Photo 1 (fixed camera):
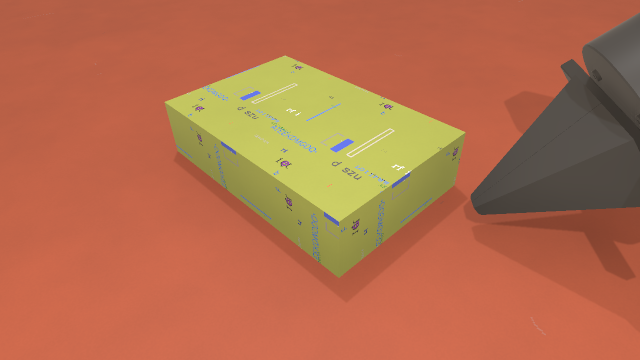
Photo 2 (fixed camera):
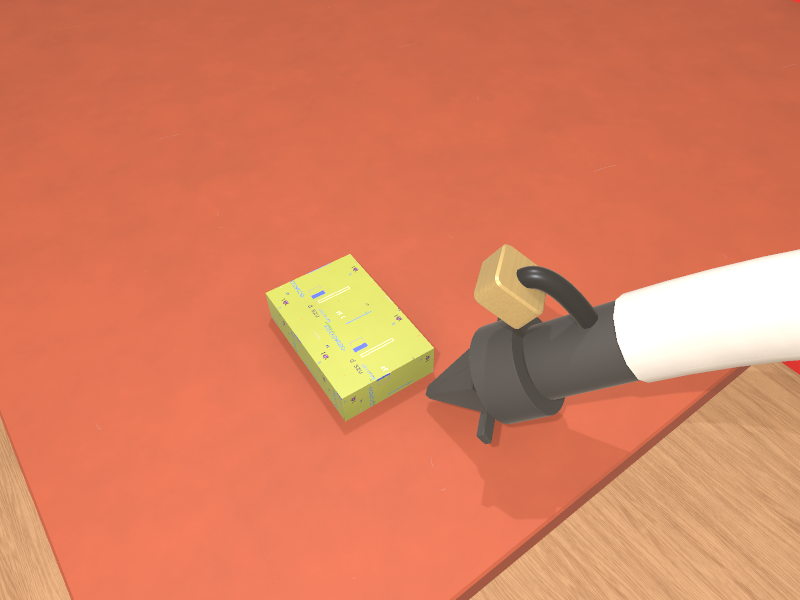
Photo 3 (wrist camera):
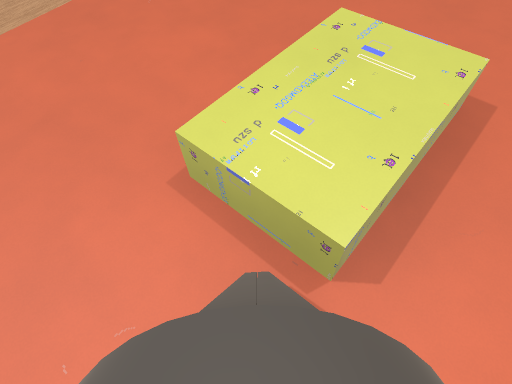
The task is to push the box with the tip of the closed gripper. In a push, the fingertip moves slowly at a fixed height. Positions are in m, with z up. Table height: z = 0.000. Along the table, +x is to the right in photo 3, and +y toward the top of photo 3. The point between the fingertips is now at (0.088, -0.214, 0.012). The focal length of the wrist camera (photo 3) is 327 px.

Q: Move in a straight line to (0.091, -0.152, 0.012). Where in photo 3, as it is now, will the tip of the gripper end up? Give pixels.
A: (262, 151)

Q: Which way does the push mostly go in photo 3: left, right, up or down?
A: up

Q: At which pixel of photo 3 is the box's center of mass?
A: (337, 119)

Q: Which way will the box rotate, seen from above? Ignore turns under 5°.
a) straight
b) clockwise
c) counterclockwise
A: b

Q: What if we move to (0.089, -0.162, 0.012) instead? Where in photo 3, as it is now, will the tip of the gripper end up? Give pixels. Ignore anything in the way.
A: (259, 167)

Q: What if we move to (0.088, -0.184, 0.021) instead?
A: (256, 198)

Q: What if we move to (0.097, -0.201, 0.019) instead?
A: (280, 237)

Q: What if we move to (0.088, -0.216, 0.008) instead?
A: (257, 287)

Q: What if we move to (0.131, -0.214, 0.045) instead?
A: (403, 235)
